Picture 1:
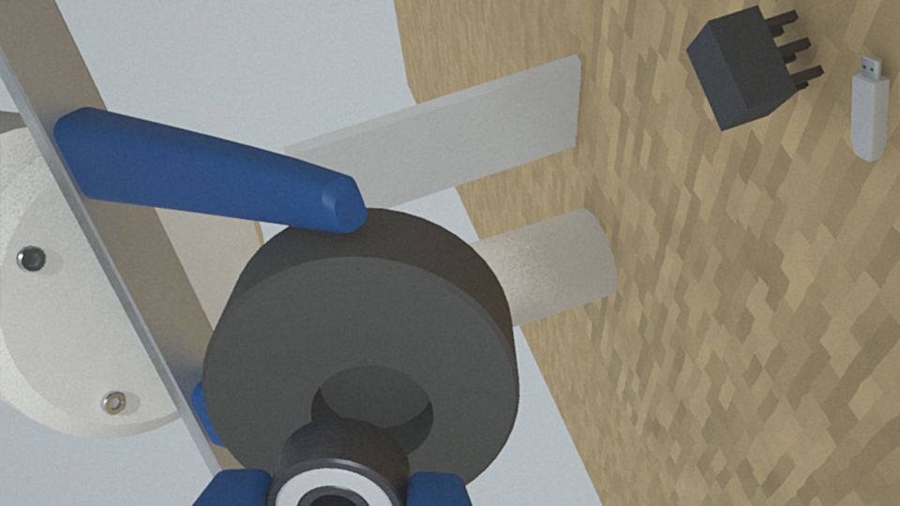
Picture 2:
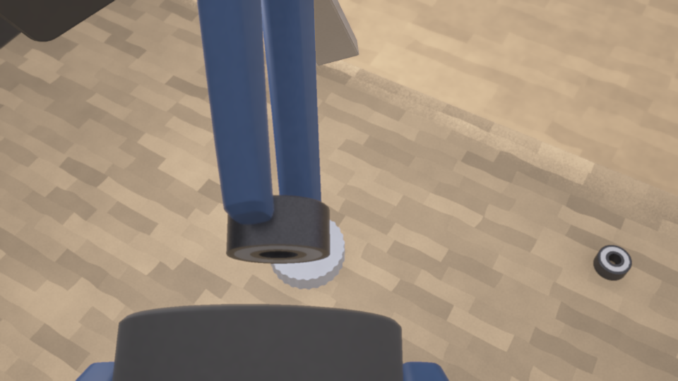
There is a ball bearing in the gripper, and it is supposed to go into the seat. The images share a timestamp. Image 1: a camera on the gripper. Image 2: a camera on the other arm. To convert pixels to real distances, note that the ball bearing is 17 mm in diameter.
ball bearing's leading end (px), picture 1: (344, 469)
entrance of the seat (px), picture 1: (372, 415)
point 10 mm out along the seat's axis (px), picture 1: (365, 464)
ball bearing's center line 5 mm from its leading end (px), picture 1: (338, 497)
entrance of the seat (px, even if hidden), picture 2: (282, 325)
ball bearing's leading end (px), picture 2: (278, 254)
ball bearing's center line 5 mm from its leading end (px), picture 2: (278, 225)
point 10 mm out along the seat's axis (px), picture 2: (284, 264)
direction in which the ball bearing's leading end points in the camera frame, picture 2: [0.01, 0.96, -0.29]
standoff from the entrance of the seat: 11.1 mm
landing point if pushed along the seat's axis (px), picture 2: (276, 323)
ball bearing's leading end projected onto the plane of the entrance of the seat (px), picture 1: (353, 414)
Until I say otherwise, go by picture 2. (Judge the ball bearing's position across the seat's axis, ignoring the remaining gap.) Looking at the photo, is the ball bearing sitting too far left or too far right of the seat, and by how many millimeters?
Too far left, 1.0 mm
